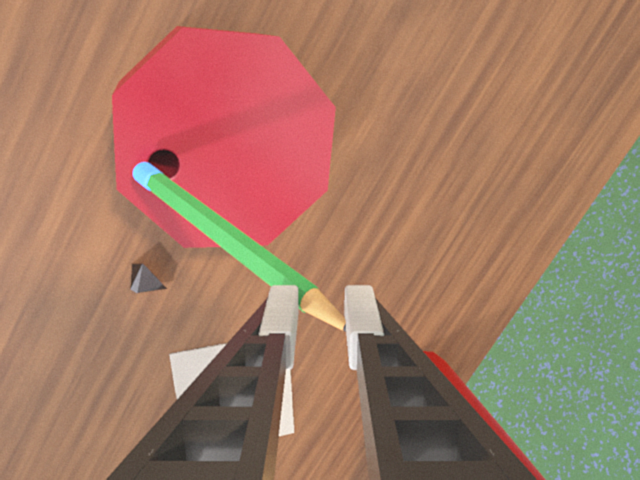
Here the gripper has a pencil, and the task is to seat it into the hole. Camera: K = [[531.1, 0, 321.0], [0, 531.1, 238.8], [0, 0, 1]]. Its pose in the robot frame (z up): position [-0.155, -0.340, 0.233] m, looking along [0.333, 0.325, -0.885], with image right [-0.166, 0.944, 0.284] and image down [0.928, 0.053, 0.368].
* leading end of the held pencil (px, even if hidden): (142, 171)
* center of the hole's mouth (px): (163, 164)
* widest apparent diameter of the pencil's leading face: 16 px
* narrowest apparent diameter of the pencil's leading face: 14 px
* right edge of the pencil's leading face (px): (149, 169)
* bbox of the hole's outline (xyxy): [147, 149, 180, 179]
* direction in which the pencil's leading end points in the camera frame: [-0.66, -0.42, 0.62]
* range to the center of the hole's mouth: 21.4 cm
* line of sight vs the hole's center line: 14.0 deg

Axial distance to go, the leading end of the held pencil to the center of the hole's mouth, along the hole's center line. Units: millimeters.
Unclear from nearly end-on: probably 5 to 27 mm. A look from the side would settle it.
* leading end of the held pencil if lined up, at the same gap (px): (164, 171)
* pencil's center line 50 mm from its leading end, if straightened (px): (139, 216)

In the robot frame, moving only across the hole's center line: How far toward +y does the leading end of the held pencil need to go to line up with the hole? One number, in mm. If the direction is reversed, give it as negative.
7.8

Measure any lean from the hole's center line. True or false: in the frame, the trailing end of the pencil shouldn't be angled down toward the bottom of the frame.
True

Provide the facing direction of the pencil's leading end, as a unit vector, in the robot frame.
[-0.08, -0.44, -0.89]

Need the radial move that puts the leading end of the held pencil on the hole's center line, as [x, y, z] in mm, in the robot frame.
[-0.6, 7.8, 0.0]

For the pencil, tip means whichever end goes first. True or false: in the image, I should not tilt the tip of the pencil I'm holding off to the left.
True
